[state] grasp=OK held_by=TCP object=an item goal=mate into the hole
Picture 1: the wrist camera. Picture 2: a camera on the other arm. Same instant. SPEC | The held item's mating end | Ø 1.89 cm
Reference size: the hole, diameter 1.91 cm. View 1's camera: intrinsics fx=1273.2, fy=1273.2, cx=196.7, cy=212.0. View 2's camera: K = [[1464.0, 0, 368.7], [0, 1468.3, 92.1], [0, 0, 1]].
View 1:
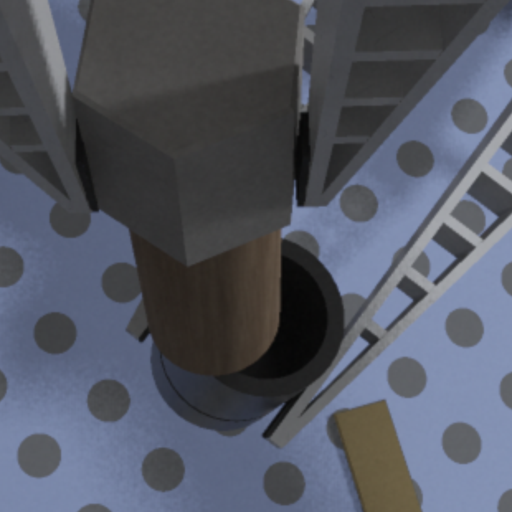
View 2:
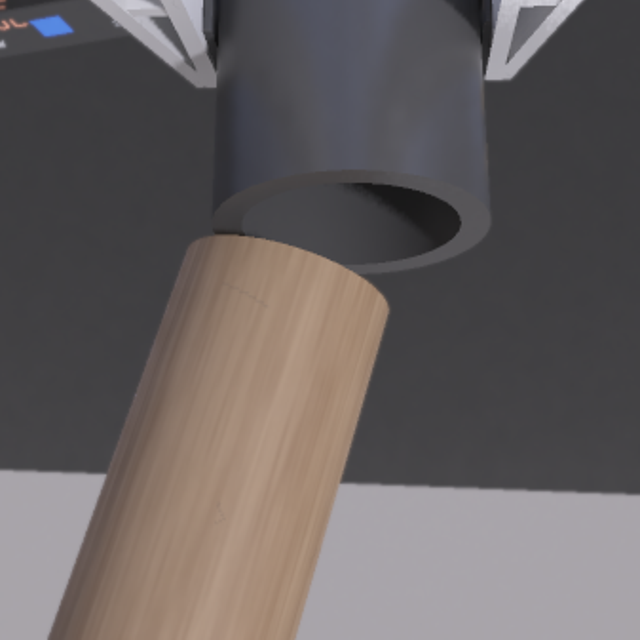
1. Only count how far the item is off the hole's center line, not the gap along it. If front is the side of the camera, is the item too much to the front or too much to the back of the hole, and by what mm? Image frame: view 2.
Too much to the back, 6 mm.
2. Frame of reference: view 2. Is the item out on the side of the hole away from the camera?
Yes
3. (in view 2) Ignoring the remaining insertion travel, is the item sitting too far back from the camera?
Yes.
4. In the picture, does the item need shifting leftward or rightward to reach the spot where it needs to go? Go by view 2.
It needs shifting rightward.
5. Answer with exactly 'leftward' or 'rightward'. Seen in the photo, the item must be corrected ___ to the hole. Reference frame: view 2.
rightward
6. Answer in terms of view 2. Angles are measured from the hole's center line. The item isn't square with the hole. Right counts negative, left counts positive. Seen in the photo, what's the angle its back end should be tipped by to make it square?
-16°
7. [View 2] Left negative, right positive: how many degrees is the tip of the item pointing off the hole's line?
16°
